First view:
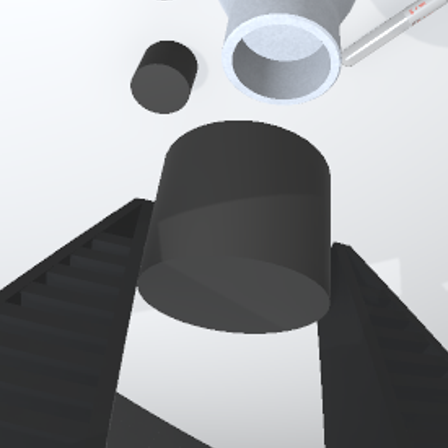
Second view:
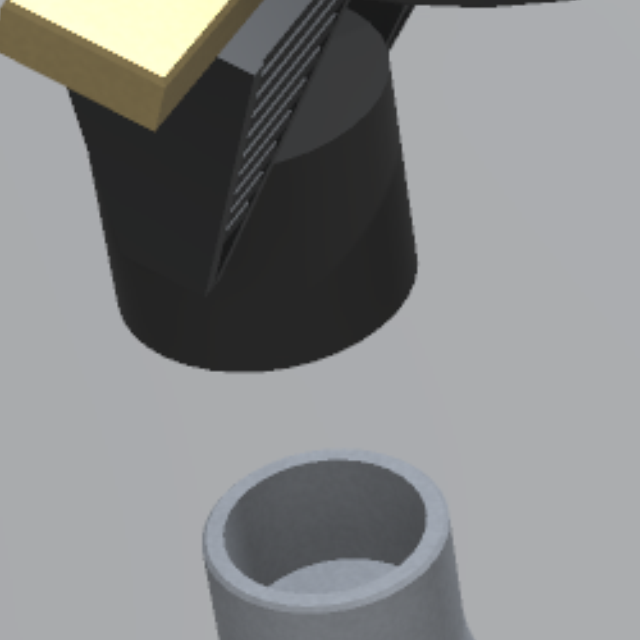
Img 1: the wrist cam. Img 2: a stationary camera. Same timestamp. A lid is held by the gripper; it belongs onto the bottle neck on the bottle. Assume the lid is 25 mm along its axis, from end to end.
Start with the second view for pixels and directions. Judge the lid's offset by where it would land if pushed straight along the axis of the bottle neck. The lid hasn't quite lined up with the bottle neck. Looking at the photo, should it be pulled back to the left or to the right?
It should be pulled back to the right.
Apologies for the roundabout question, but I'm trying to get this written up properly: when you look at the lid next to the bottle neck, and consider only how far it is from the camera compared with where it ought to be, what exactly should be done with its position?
Move it closer to the camera
